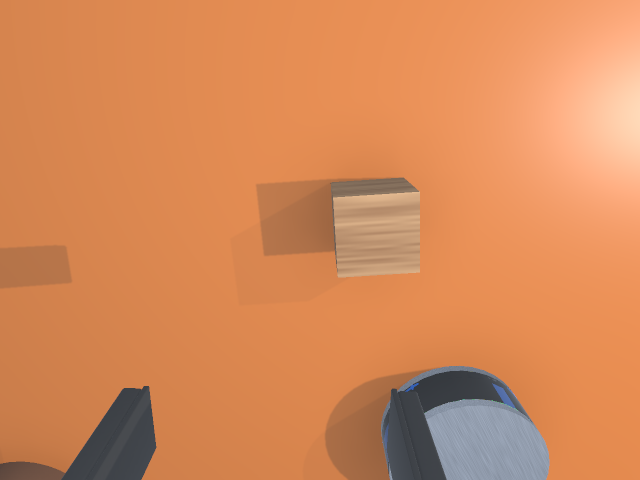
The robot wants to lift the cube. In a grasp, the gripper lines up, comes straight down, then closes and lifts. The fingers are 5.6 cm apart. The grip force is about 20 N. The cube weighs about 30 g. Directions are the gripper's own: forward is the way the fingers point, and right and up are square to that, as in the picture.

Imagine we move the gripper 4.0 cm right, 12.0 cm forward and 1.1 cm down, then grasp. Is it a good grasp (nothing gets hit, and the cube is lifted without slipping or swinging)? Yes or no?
No
